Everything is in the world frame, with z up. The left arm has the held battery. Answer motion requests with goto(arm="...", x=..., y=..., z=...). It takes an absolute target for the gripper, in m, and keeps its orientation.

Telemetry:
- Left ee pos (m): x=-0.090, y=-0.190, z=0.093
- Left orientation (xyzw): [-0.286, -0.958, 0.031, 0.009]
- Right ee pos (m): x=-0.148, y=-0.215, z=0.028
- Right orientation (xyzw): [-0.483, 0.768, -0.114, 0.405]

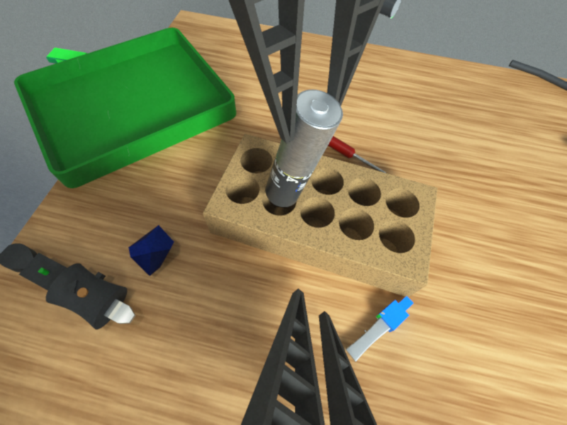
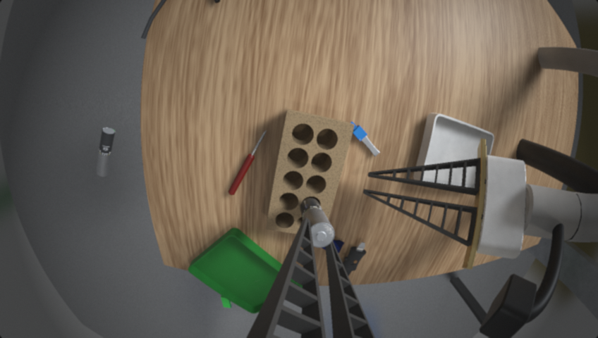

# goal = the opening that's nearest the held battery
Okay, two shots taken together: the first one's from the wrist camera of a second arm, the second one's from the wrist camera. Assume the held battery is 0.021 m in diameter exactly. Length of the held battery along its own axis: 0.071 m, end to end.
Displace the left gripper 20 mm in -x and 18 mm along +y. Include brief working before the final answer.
Now at x=-0.090, y=-0.190, z=0.093
Move by x=-0.020, y=0.018, z=0.000
x: -0.090 - 0.020 = -0.110
y: -0.190 + 0.018 = -0.172
z: 0.093 + 0.000 = 0.093
Answer: goto(arm="left", x=-0.110, y=-0.172, z=0.093)
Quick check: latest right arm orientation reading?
[-0.483, 0.768, -0.114, 0.405]
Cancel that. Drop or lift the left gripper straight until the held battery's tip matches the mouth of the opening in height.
goto(arm="left", x=-0.090, y=-0.190, z=0.086)
